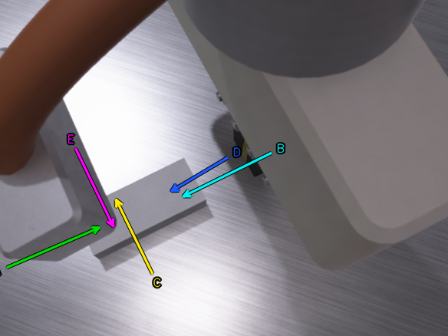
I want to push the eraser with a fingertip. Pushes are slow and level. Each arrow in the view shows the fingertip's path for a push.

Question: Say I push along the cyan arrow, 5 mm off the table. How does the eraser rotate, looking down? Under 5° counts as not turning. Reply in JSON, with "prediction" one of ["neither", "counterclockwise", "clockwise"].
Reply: {"prediction": "neither"}
